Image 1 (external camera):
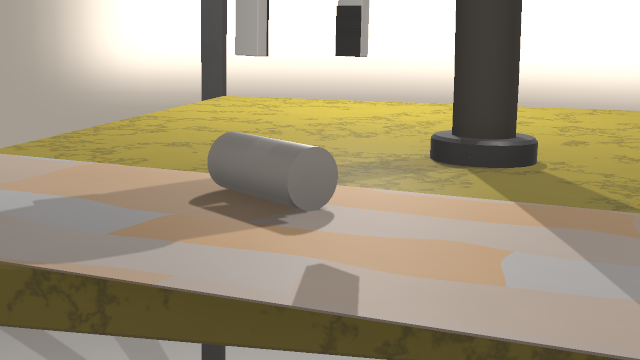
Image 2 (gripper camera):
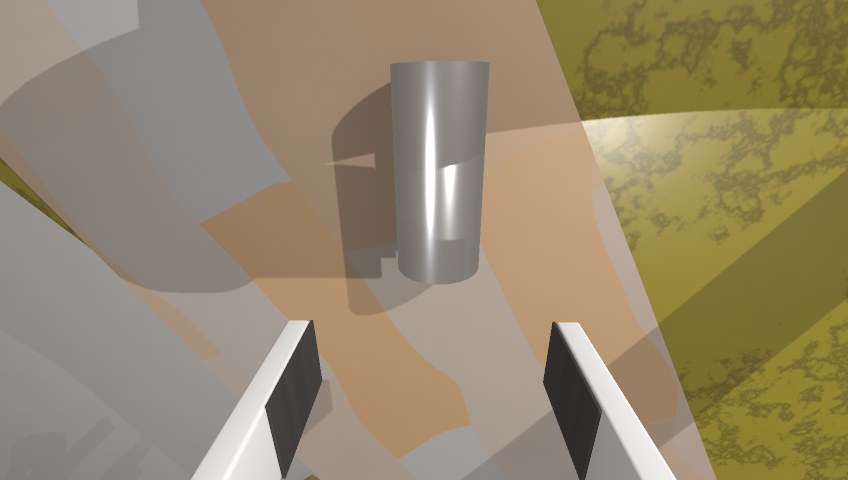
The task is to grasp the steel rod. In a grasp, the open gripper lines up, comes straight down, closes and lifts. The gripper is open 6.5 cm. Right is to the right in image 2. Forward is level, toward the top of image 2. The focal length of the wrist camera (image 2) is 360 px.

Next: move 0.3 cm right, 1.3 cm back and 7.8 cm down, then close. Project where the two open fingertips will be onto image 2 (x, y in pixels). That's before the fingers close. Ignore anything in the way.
[373, 266] and [504, 266]

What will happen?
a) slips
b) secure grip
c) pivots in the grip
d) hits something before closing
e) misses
c
